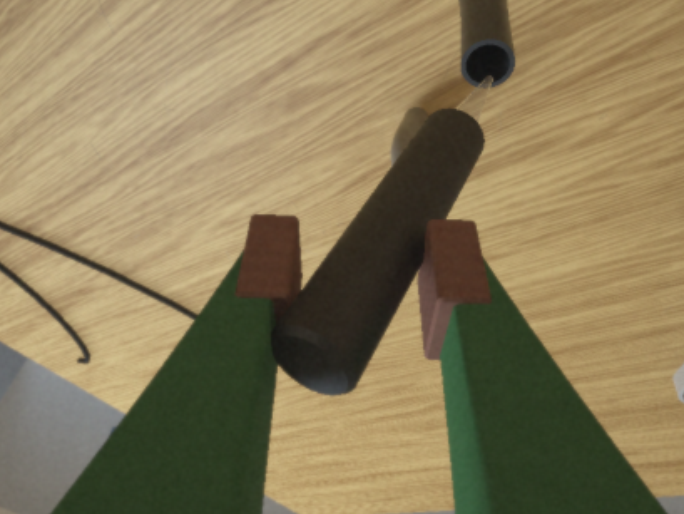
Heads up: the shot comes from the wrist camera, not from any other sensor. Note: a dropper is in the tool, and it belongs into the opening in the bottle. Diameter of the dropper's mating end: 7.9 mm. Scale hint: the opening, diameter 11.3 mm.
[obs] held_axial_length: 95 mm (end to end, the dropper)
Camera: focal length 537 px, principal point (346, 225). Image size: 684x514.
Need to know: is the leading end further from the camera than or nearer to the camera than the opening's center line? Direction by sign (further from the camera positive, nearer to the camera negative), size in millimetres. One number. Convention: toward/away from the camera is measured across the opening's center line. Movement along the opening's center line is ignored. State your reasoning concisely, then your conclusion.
Leading end at (490, 78), opening at (487, 64)
Gap along the axis ≈ 6.1 mm
Pushed straight in, it lands at (489, 66)
Its miss has a component of 2.0 px further from the camera
Scale that way ≈ 3.44 px/mm
Offset = 2.0 / 3.44 = 0.6 mm
Answer: 0.6
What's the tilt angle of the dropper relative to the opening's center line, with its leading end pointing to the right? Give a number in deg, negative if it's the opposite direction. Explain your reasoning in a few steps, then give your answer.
Leading end at (490, 78)
50 mm back along its center line: (422, 185)
If it were straight, that would be at (500, 211)
The difference has a component of 75.0 px to the left
At about 5.28 px/mm, that's 75.0 / 5.28 = 14.2 mm
Its back end leans asin(14.2 / 50) = 16° that way, so its leading end points to the right
Answer: 16
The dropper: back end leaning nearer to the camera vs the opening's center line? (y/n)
yes
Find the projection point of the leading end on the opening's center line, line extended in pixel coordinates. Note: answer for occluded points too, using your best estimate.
(488, 76)
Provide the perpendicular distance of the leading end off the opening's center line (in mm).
0.7
